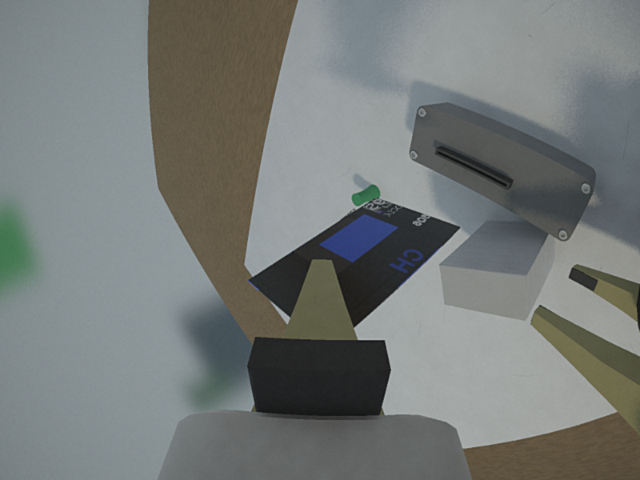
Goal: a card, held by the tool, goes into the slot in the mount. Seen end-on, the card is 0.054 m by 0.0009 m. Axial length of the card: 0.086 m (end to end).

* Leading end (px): [415, 211]
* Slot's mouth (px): [470, 167]
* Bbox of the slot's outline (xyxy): [437, 150, 506, 187]
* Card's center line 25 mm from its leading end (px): [384, 234]
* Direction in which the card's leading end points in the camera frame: [0.74, -0.49, 0.46]
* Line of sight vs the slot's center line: 27°
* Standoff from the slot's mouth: 69 mm
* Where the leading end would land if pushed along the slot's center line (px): [468, 178]
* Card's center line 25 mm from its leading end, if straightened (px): [385, 228]

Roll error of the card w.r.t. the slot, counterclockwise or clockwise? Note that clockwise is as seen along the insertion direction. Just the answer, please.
Counterclockwise

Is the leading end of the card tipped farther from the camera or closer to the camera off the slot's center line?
Closer

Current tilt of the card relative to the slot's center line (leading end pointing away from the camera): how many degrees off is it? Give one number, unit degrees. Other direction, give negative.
-6

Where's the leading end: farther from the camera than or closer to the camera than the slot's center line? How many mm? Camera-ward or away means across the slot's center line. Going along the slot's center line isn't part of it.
6 mm farther

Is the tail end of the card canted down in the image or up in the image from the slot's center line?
Down
